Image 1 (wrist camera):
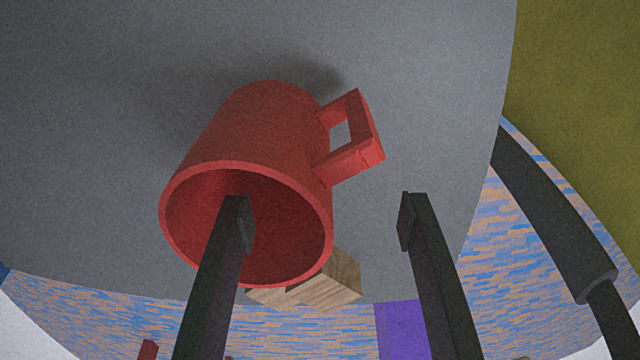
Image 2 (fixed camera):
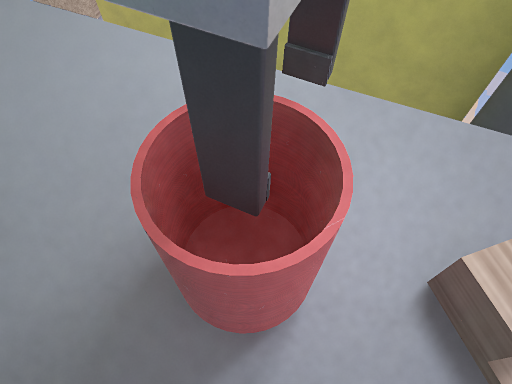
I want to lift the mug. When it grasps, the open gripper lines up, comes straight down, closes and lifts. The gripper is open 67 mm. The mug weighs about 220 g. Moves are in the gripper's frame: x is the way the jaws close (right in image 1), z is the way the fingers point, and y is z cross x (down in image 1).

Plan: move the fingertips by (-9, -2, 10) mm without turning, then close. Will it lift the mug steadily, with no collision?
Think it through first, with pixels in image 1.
Open fingertips: (237, 194) and (376, 192)
Their height above the table: 67 mm
Way in: clear.
The fingers overlap it by 26 mm from their tips.
Width at the pads: 5 mm
Once gripped, the pads press on it about 10° from head-on.
Weight: about 220 g
Center of mass: (269, 163), 31 mm horizontally from the middle of where it's gripped
The pads can hold that.
Answer: Yes
